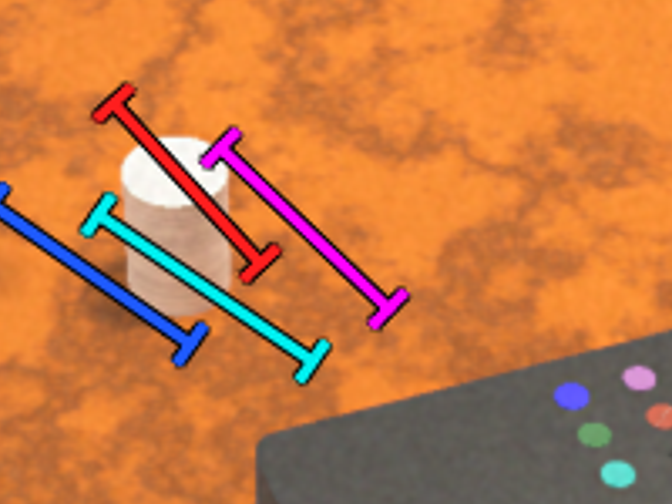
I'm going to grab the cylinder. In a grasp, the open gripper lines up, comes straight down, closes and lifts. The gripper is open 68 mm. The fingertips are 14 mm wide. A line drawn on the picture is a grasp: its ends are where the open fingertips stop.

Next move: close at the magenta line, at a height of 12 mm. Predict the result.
The fingers miss it, and close on air.
